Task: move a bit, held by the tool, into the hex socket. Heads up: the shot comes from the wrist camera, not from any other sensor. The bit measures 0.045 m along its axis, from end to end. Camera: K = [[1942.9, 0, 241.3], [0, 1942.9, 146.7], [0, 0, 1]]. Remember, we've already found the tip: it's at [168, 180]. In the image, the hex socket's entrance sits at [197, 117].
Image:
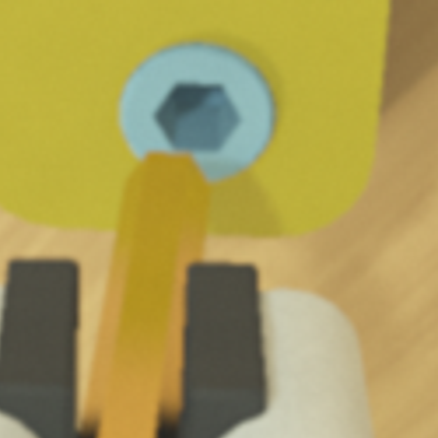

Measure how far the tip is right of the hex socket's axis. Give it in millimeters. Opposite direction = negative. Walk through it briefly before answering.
Tip at [168, 180], hex socket at [197, 117]
Gap along the axis ≈ 12.1 mm
Pushed straight in, it lands at [173, 117]
Its miss has a component of 23.7 px left
Scale that way ≈ 10.14 px/mm
Offset = 23.7 / 10.14 = 2.3 mm
Final answer: -2.3
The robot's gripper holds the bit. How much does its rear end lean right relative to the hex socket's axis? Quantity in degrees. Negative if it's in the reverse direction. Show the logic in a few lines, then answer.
Tip at [168, 180]
30 mm back along its center line: [138, 384]
If it were straight, that would be at [154, 374]
The difference has a component of 14.9 px left
At about 12.51 px/mm, that's 14.9 / 12.51 = 1.2 mm
Its rear end leans asin(1.2 / 30) = 2° that way, so its tip points right
Final answer: -2
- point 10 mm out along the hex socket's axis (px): [194, 169]
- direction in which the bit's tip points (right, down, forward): [0.05, -0.53, 0.85]
